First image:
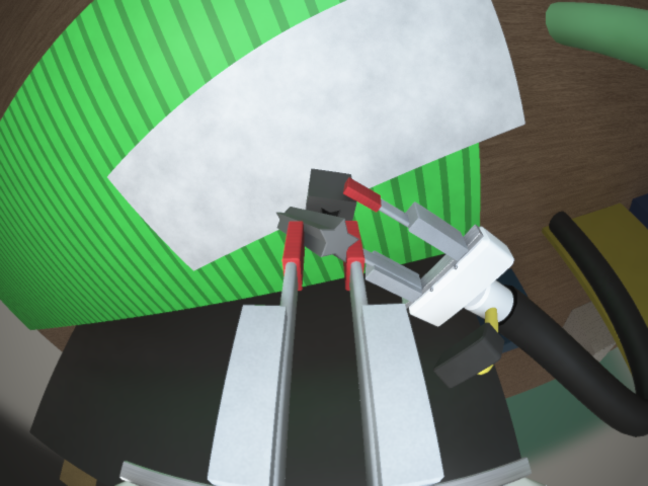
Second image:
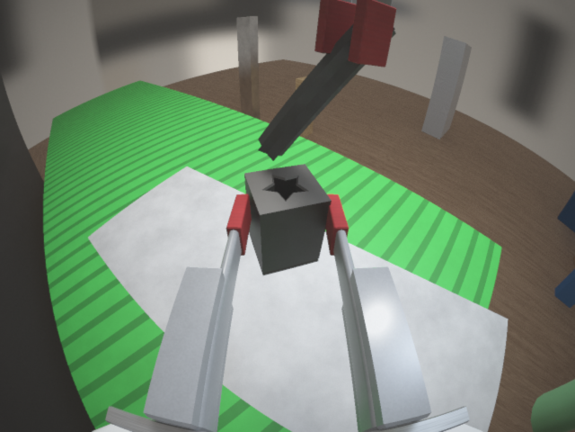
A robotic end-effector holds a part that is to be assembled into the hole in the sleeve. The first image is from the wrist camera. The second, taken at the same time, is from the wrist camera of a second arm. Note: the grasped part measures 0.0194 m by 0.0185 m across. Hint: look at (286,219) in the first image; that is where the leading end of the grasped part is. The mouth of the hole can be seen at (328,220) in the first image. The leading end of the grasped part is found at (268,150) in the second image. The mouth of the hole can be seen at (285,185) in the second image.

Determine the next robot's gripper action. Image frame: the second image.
Swing the part's tail end 32 degrees to the left and 7 degrees away from the viewer, pivoting on its tip. Turn it 24 degrees clockwise, as seen from its tail end. Move the part 10.4 mm to the right and 31.2 mm toward the viewer. Then slide it straight in.
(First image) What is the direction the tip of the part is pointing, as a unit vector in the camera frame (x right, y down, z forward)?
[-0.34, -0.17, 0.93]
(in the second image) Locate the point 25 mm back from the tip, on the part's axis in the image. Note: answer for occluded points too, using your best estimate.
(291,122)
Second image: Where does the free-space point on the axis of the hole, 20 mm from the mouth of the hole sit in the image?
(286,154)
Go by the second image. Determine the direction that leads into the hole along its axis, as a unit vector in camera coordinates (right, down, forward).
[-0.04, 0.72, 0.69]
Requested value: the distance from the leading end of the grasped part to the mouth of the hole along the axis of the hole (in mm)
5.1
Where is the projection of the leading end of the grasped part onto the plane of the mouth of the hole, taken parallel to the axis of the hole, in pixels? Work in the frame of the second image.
(268,157)
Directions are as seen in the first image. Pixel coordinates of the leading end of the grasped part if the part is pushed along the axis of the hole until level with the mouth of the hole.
(287,215)
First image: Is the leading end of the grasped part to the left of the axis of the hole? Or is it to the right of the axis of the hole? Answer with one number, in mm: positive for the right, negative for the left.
-32.8
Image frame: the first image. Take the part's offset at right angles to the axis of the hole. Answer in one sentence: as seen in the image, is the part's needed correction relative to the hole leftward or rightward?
Its needed correction is rightward.
